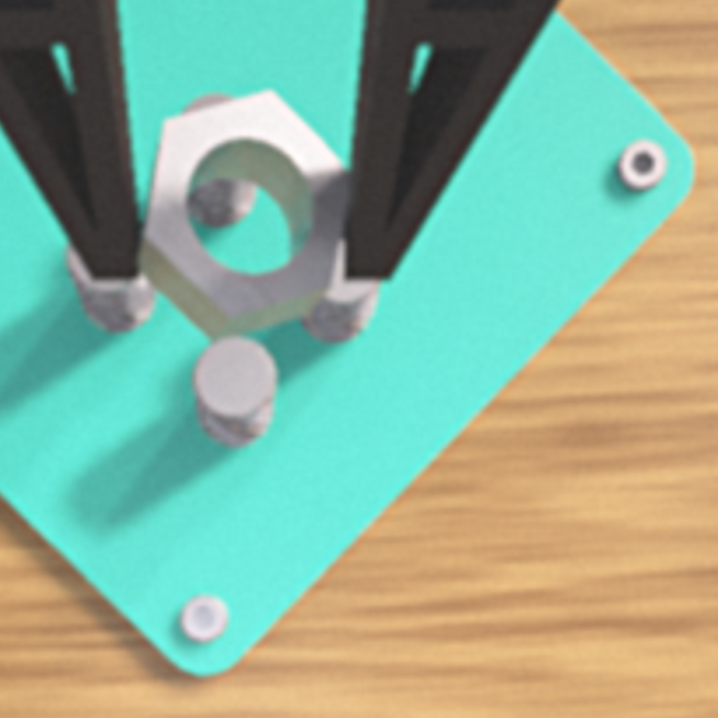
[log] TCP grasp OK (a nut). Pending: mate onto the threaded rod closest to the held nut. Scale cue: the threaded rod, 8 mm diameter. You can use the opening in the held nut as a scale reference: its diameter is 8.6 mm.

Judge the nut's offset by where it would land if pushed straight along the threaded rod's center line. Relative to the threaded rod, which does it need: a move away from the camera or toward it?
toward
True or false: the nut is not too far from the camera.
False
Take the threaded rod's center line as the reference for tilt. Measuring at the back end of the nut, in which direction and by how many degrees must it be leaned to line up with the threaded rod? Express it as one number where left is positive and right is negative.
+11°
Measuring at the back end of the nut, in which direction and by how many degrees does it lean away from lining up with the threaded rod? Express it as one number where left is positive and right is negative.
-11°
